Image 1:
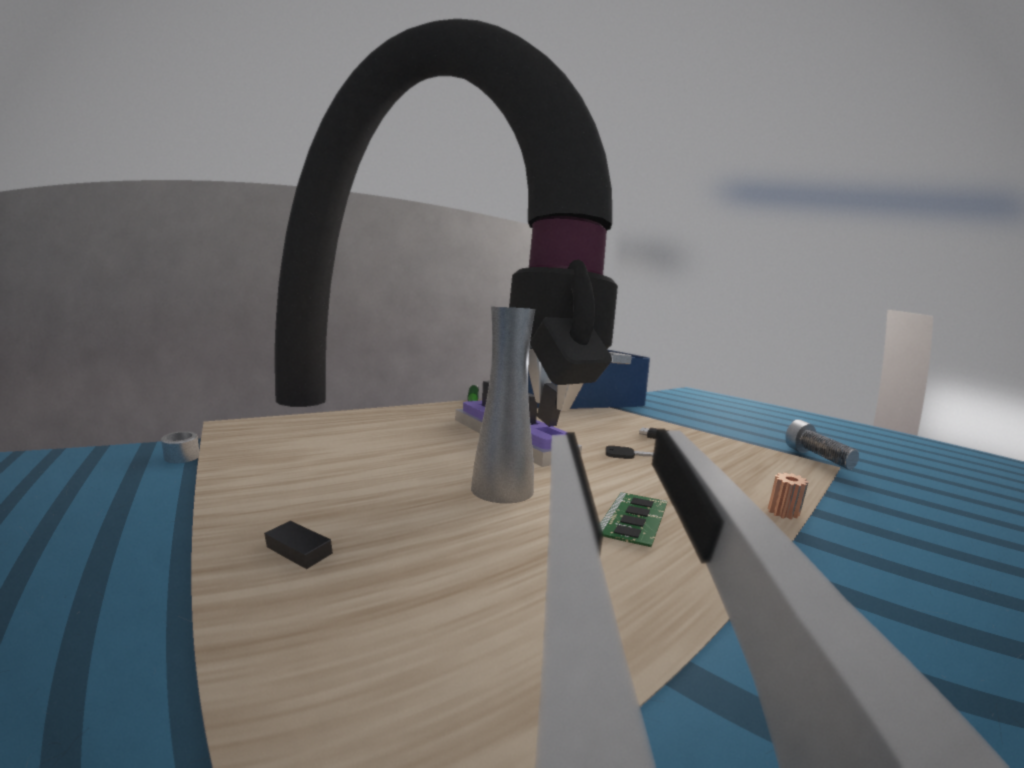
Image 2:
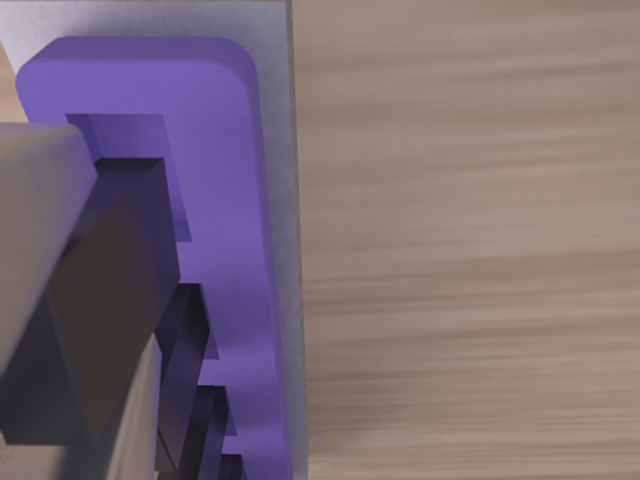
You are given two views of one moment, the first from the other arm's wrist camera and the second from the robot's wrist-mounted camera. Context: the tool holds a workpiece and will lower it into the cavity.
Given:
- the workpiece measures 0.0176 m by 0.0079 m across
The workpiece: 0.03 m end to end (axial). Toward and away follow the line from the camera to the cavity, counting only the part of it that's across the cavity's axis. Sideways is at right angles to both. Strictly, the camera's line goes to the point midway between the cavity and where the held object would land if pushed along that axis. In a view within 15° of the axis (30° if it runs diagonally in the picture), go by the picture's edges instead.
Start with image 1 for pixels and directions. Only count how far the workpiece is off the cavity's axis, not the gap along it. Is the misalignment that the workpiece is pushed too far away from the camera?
No
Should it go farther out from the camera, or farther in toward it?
Farther out from the camera, 2.5 mm.
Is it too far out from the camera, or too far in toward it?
Too far in toward the camera, 2.5 mm.
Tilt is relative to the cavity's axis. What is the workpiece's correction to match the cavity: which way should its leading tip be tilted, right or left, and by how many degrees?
Right, 9 degrees
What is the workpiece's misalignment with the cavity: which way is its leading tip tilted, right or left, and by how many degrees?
Left, 9 degrees
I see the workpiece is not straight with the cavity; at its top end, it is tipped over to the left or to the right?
It is tipped to the right.
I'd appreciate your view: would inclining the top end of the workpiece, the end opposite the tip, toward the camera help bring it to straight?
No
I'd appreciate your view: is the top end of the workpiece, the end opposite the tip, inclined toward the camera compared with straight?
Yes
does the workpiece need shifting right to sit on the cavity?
yes
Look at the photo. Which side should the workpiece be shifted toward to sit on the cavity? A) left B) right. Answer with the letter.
B
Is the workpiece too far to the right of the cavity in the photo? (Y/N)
N
